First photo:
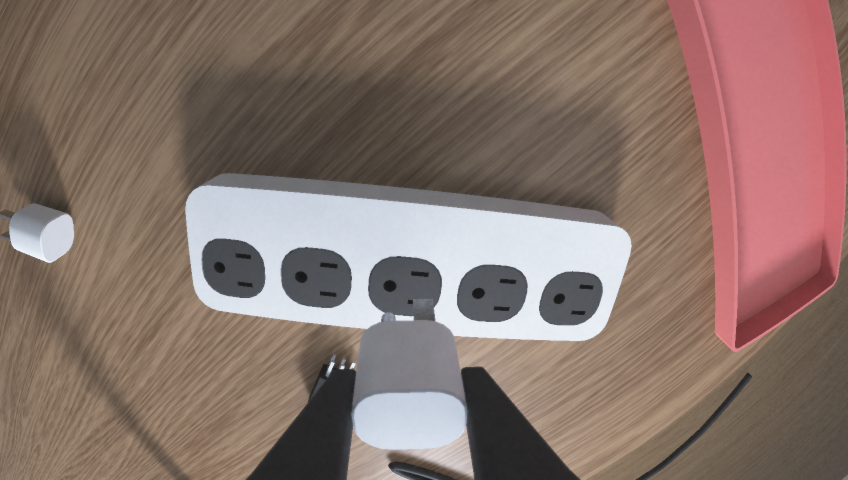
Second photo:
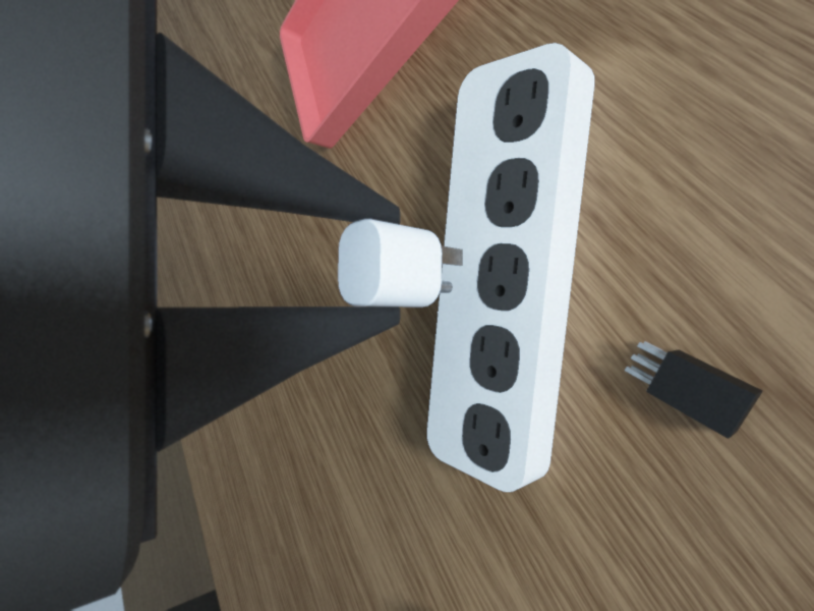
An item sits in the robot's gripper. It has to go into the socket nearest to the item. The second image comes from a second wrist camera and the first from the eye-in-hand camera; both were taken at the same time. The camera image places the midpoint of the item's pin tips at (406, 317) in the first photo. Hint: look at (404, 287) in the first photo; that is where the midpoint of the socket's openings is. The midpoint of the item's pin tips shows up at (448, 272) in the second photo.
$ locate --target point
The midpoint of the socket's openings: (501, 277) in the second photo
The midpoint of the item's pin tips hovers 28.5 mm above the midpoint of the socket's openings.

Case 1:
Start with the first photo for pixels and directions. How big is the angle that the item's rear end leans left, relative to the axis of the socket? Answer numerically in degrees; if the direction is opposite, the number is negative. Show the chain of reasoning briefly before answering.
Tip at (406, 317)
30 mm back along its center line: (408, 381)
If it were straight, that would be at (407, 378)
The difference has a component of 1.1 px right
At about 3.8 px/mm, that's 1.1 / 3.8 = 0.3 mm
Its rear end leans asin(0.3 / 30) = 1° that way, so its tip points left
Answer: -1

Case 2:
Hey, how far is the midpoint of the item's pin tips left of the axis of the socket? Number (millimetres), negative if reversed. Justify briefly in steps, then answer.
Tip at (406, 317), socket at (404, 287)
Gap along the axis ≈ 28.5 mm
Pushed straight in, it lands at (406, 276)
Its miss has a component of 1.7 px right
Scale that way ≈ 2.59 px/mm
Offset = 1.7 / 2.59 = 0.7 mm
Answer: -0.7

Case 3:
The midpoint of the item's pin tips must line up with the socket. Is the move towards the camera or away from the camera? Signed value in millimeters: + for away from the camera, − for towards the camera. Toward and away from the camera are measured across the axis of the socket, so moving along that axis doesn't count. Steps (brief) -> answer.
The first photo: tip at (406, 317), socket at (404, 287)
The second photo: tip at (448, 272), socket at (501, 277)
Let g be the gap along the axis, d the offset away from the first photo's camera, and s the offset to the right in the first photo
s ≈ 0.7 mm
In the first photo it looks 9.7 mm out along the axis: 0.48 g + 0.88 d = 9.7
In the second photo it looks 20.1 mm out along the axis: 0.57 g - 0.82 d + 0.08 s = 20.1
Solving: g = 28.6 mm, d = -4.6 mm
Answer: 4.6

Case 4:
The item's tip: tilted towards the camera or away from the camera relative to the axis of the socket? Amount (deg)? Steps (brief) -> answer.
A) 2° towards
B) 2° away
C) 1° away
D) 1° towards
If it were straight, the item would be seen about 33° from end-on
It's seen about 35° from end-on
Its rear end leans 35 - 33 = 2° away from the camera, so its tip points towards the camera
Answer: A

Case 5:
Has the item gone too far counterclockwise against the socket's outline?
Yes

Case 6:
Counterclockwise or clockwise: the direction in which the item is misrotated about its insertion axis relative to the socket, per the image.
counterclockwise
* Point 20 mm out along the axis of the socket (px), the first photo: (404, 315)
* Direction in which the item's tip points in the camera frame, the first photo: [-0.04, -0.41, 0.91]
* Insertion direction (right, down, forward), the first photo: [-0.03, -0.37, 0.93]
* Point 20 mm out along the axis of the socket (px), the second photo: (471, 274)
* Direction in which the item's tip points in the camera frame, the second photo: [0.70, 0.01, 0.71]
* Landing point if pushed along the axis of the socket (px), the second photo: (492, 275)
